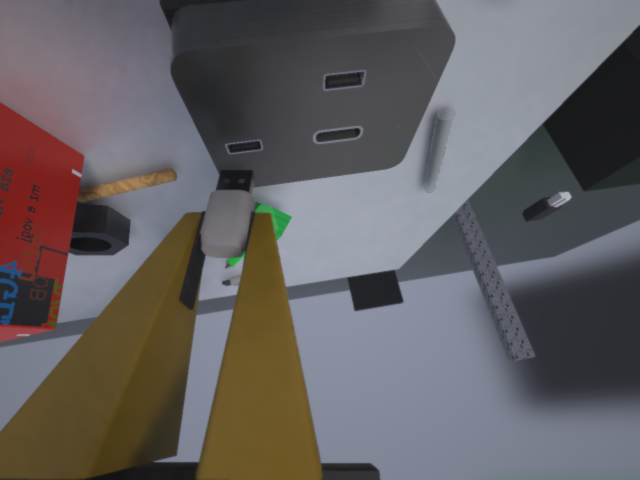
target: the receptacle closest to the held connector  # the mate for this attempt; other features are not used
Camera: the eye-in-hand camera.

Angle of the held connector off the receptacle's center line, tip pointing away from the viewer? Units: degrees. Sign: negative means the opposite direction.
+7

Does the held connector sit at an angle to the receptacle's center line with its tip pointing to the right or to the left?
Right

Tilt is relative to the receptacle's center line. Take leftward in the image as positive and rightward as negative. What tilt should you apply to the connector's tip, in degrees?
11°

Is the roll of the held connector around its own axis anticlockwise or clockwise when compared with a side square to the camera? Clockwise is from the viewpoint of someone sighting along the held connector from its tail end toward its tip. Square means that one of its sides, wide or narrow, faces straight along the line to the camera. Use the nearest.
Anticlockwise

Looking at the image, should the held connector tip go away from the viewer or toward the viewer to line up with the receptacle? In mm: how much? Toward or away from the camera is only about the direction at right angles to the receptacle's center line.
3.2 mm toward

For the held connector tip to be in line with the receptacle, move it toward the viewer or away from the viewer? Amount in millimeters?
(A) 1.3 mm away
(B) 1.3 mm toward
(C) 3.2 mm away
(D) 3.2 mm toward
D
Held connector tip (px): (237, 173)
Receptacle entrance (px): (244, 146)
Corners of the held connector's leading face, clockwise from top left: (220, 169), (252, 169), (255, 178), (223, 178)
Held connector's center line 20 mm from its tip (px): (229, 217)
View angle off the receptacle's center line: 49 degrees
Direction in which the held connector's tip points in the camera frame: [0.00, -0.85, 0.53]
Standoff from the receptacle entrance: 9.9 mm
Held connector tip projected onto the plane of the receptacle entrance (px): (236, 152)
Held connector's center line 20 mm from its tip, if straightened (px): (241, 221)
